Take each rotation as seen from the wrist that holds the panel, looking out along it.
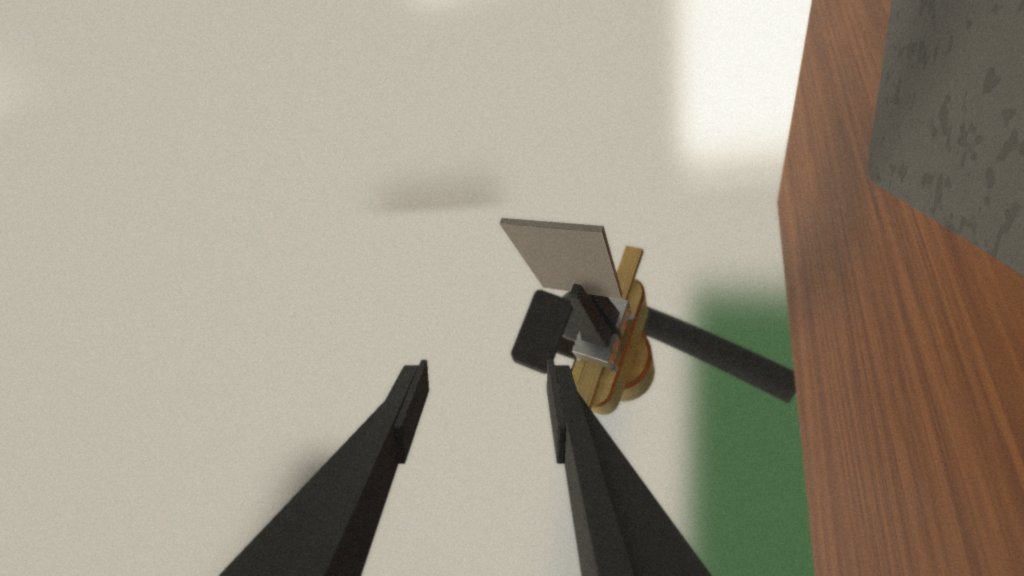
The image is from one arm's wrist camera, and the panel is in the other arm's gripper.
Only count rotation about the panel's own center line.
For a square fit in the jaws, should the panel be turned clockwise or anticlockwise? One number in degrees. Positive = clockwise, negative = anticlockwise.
-7
